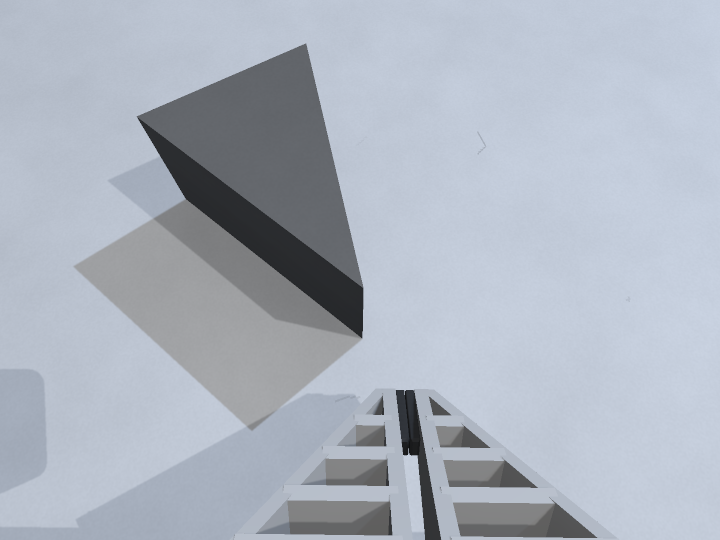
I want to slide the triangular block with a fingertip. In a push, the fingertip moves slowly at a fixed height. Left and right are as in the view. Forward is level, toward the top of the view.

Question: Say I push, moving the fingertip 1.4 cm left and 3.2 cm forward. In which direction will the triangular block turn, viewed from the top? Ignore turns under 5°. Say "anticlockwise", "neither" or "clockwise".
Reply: neither

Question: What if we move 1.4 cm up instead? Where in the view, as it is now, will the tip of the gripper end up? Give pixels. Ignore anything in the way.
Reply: [409, 385]

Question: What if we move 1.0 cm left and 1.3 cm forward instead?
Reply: [360, 342]
